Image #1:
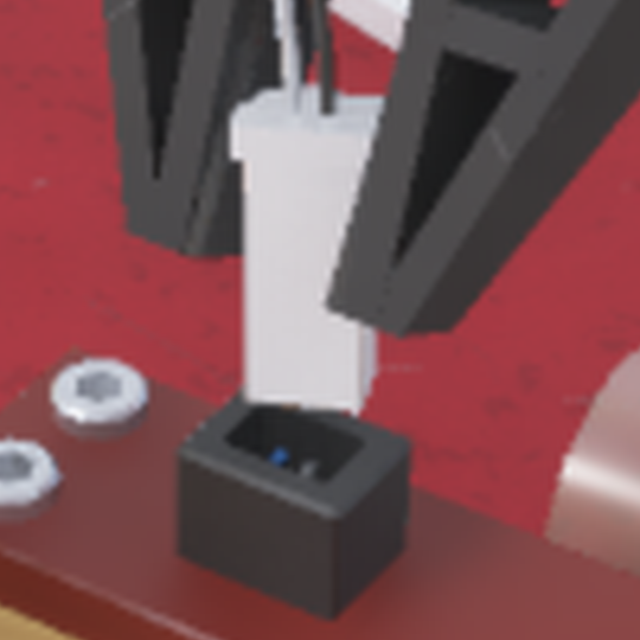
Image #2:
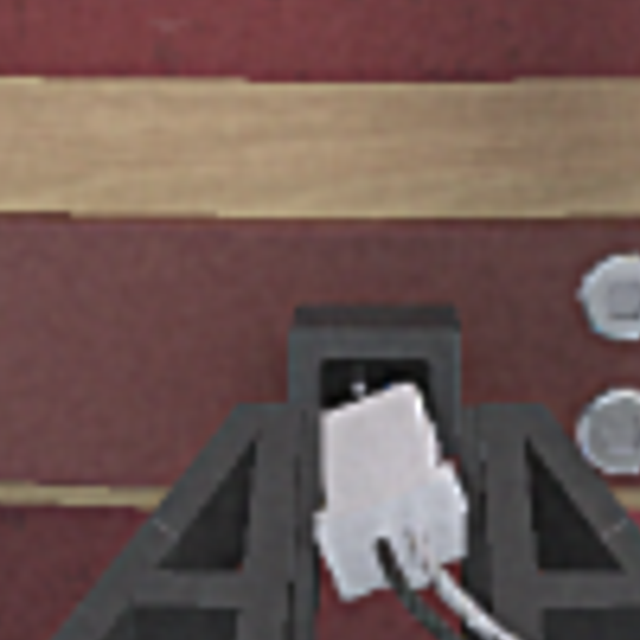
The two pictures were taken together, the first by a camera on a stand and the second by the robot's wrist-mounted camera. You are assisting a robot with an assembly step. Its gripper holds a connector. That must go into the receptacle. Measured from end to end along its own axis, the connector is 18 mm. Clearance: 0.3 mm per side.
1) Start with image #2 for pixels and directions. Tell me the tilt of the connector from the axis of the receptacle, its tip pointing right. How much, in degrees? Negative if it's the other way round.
-5

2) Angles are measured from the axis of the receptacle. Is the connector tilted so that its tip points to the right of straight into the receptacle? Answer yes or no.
no

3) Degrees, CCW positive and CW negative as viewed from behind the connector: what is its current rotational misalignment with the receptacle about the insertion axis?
22°

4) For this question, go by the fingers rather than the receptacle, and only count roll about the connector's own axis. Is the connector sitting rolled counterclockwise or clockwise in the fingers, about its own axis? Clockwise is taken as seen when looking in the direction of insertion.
Counterclockwise

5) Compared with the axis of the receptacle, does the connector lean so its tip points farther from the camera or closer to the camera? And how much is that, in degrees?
5° closer

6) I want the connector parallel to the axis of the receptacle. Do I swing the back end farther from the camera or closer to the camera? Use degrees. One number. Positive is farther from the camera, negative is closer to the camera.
-5

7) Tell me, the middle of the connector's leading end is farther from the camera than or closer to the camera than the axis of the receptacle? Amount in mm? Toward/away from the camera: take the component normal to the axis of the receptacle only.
1.5 mm farther
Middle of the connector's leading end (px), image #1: (310, 390)
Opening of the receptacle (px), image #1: (295, 441)
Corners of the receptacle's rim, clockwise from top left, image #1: (219, 441), (264, 398), (371, 441), (326, 485)
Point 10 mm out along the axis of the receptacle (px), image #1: (300, 306)
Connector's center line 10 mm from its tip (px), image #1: (310, 241)
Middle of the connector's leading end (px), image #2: (374, 427)
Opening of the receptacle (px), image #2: (374, 394)
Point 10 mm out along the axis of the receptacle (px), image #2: (373, 435)
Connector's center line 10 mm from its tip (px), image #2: (386, 484)
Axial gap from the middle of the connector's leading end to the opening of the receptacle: 2.9 mm
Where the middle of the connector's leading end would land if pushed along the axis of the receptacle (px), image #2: (374, 416)
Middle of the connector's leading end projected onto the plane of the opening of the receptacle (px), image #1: (308, 428)
